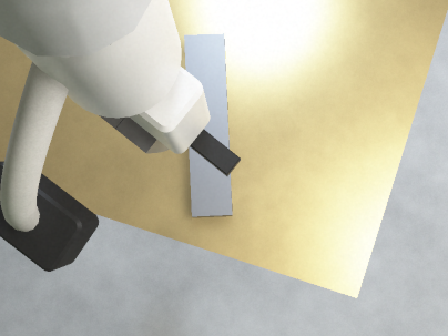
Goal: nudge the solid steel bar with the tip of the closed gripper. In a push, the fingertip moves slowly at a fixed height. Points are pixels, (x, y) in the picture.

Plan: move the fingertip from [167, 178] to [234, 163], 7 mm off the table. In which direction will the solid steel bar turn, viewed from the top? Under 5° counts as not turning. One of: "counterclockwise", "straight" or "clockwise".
counterclockwise
